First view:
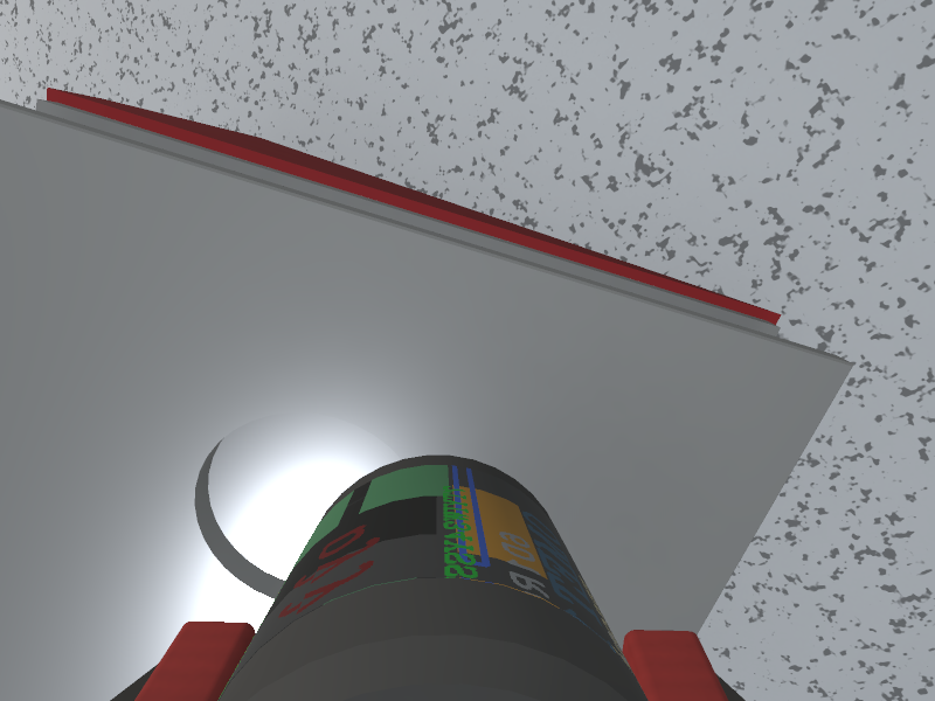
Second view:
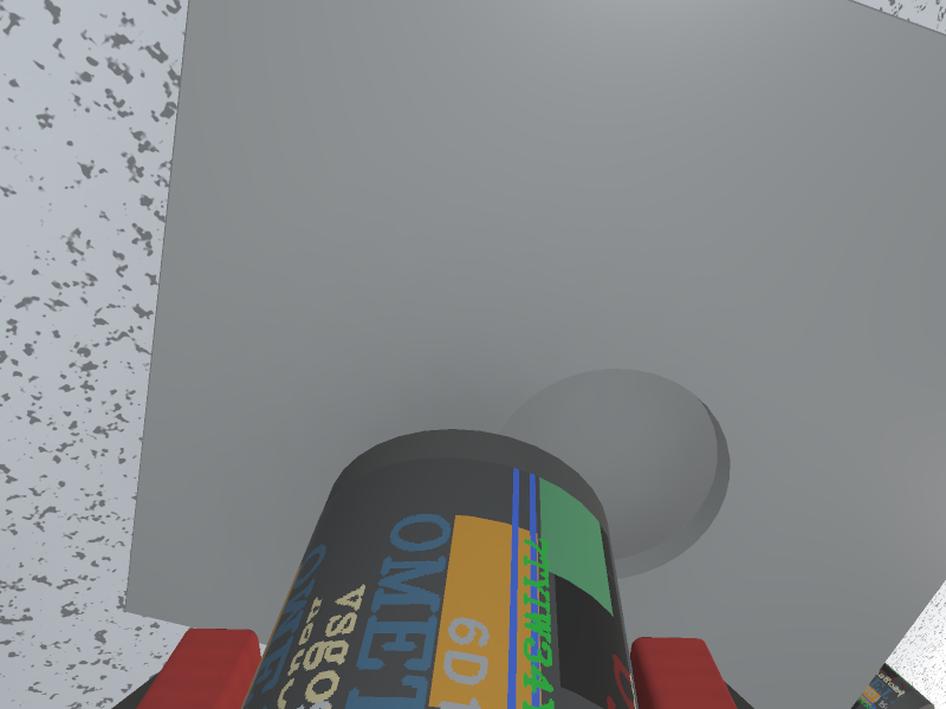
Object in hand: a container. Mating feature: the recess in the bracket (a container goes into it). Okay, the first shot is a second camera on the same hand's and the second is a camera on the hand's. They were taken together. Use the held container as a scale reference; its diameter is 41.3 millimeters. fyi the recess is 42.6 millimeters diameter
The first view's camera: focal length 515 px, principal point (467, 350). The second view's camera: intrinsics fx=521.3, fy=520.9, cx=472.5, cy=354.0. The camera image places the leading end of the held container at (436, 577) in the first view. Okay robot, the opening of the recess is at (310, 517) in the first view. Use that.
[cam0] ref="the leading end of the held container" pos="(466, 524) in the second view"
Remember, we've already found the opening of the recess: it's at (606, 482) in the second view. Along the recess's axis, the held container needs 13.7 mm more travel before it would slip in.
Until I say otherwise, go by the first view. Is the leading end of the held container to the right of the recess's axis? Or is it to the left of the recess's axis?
right
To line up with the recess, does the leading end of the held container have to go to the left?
yes
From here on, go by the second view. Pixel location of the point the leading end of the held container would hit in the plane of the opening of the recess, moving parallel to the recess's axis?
(468, 475)
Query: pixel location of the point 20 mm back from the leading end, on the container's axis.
(450, 661)
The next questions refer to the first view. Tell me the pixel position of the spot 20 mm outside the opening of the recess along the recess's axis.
(269, 601)
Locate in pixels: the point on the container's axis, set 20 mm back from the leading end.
(435, 663)
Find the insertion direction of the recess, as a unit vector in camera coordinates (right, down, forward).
[0.02, -0.32, 0.95]
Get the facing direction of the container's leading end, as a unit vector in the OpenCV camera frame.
[-0.05, -0.08, 1.00]
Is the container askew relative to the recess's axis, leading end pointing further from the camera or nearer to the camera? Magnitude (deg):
further, 15°
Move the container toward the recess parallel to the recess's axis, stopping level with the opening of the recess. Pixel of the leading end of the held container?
(441, 523)
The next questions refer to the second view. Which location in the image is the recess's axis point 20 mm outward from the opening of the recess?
(639, 561)
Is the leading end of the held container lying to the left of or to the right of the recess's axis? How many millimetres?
left, 23.6 mm
